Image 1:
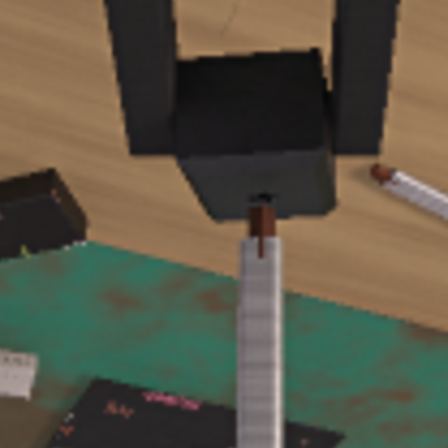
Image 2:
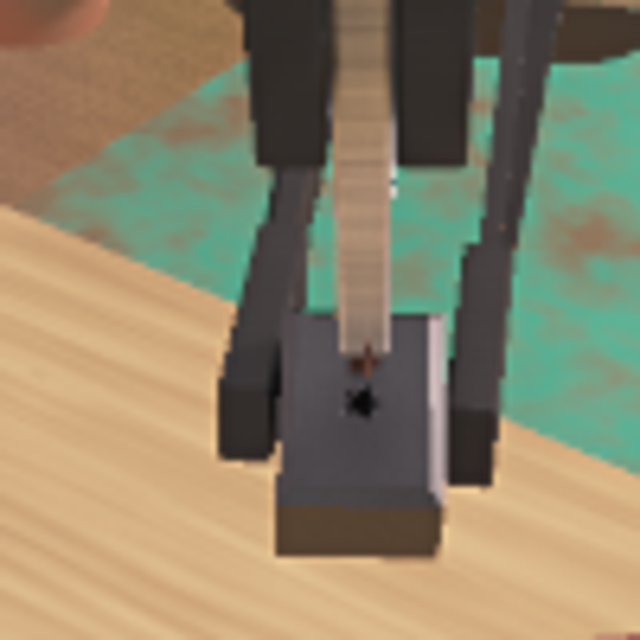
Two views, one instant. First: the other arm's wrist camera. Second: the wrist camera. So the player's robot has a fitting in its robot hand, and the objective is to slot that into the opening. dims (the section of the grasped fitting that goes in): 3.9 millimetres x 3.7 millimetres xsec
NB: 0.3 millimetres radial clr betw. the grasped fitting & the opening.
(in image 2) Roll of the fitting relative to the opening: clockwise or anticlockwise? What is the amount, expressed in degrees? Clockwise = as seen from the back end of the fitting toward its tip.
Unclear from this view: somewhere between 44° clockwise and 8° anticlockwise. I'd look again from closer, or from another side.
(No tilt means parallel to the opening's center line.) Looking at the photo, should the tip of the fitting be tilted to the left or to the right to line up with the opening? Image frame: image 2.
To the left.
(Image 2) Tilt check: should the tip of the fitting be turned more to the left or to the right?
left
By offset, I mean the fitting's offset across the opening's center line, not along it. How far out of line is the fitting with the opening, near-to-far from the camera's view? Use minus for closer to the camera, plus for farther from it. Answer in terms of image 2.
+3.6 mm
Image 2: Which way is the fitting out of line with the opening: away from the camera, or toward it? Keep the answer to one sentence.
It is out of line away from the camera.
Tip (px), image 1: [260, 208]
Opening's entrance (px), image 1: [261, 198]
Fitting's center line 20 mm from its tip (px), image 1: [259, 351]
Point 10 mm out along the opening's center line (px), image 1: [264, 267]
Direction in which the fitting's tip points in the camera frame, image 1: [0.00, -0.98, 0.19]
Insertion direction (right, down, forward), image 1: [-0.03, -0.98, 0.20]
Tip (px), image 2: [364, 365]
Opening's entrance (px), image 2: [361, 402]
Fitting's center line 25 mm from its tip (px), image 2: [363, 249]
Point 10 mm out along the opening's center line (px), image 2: [364, 360]
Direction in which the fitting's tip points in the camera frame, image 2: [0.02, 0.50, 0.87]
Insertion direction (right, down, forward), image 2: [-0.02, 0.50, 0.86]
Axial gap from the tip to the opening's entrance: 2.6 mm
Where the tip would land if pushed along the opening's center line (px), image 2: [363, 376]
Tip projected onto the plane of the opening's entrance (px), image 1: [259, 190]
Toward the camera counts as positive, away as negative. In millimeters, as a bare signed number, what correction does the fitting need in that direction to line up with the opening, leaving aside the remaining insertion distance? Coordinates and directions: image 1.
-3.6
